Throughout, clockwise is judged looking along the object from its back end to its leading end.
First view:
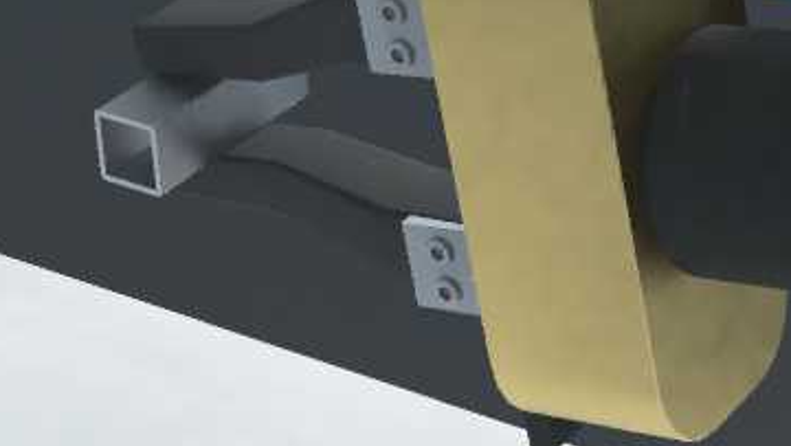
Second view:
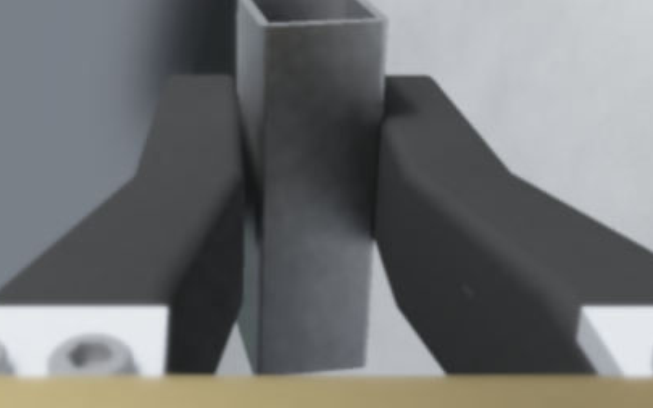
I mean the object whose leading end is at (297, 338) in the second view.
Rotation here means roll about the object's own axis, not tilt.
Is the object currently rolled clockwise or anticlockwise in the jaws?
Anticlockwise
